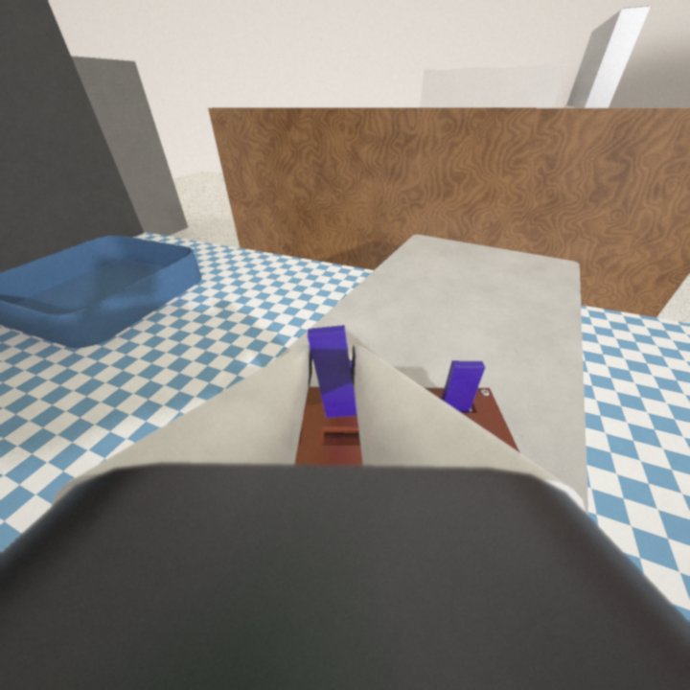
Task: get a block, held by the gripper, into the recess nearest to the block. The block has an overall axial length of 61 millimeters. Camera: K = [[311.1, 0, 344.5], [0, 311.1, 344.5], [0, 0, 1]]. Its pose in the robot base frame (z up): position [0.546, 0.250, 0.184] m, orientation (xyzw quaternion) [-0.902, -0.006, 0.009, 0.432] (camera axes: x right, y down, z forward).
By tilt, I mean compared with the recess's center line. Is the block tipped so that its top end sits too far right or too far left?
left

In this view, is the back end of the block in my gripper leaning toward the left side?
Yes

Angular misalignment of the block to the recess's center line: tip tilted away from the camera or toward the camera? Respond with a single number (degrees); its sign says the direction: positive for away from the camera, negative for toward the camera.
0

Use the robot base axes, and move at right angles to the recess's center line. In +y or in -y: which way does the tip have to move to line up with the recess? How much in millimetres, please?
-y, 8.5 mm

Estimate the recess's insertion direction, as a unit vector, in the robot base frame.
[0.00, 0.00, -1.00]

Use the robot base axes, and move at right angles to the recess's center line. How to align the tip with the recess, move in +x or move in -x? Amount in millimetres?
+x, 0.2 mm

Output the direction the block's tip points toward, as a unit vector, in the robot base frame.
[0.10, 0.01, -0.99]

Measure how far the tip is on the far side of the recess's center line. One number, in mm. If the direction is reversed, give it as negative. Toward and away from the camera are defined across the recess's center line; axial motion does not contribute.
8.5

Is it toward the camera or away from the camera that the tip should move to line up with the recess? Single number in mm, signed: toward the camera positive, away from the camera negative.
8.5
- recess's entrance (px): (342,436)
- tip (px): (341,413)
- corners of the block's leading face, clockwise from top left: (327,410), (356,408), (356,415), (326,418)
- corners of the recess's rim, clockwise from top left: (323,428), (360,429), (360,443), (322,443)
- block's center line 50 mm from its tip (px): (329,347)
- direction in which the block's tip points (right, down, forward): [0.11, 0.77, 0.63]
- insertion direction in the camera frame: [0.01, 0.78, 0.63]
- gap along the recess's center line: 10.4 mm
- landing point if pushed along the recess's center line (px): (342,424)
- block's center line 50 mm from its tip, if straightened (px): (339,346)
